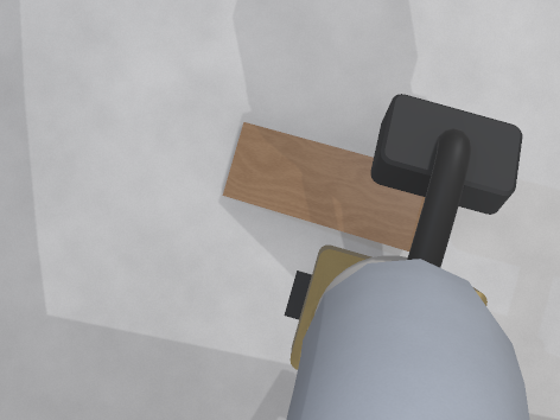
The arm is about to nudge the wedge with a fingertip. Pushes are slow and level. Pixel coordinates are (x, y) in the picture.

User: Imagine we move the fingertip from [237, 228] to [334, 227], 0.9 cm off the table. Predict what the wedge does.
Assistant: It slides along with almost no turn.
